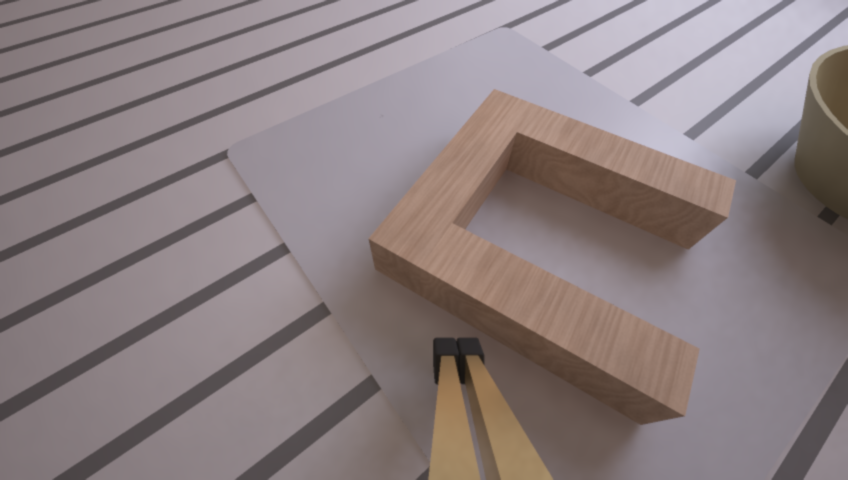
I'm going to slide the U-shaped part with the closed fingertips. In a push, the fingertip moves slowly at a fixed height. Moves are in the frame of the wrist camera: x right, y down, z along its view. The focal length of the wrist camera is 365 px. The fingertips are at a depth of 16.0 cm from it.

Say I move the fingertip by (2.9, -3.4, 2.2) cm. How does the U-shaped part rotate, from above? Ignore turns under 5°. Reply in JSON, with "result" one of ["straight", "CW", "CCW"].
{"result": "straight"}

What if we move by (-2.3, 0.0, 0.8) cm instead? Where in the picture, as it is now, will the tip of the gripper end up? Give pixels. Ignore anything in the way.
(405, 346)
